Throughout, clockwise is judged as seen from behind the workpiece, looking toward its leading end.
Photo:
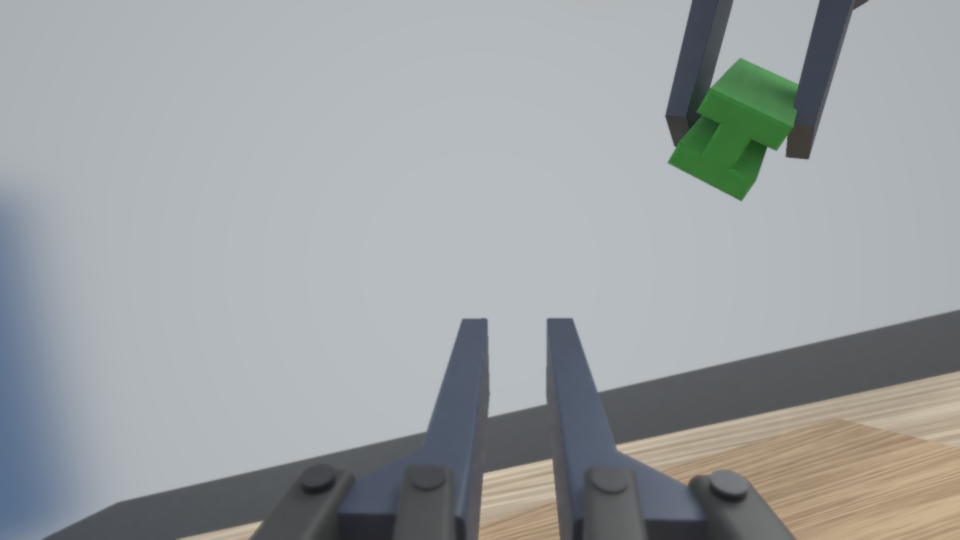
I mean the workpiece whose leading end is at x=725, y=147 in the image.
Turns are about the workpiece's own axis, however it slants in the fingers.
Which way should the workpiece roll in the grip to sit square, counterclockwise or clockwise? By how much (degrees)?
clockwise, 23 degrees
